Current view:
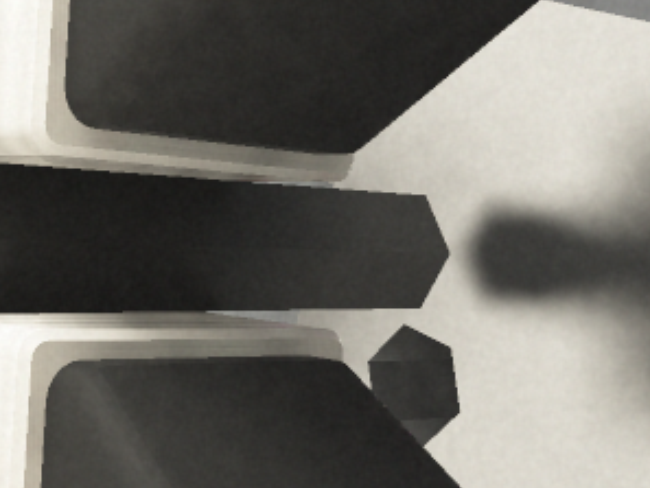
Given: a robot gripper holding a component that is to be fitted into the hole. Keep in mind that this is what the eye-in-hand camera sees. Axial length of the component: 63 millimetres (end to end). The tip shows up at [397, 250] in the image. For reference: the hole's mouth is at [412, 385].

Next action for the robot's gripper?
Twist the component 16° clockwise, as seen from its back end. Shift the component 10.5 mm down in the image and 4.5 mm away from the camera. Then push it straight in.
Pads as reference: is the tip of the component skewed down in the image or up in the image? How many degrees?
Up, 1°
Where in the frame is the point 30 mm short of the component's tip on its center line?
[82, 240]
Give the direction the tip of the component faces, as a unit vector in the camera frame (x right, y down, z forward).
[0.77, 0.04, 0.63]
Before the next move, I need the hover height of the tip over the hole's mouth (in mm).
6.9 mm
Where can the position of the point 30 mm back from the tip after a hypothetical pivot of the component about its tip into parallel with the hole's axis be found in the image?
[72, 233]
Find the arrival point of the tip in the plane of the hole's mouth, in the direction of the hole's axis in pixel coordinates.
[455, 253]
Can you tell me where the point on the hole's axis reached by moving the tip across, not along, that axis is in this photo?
[353, 388]
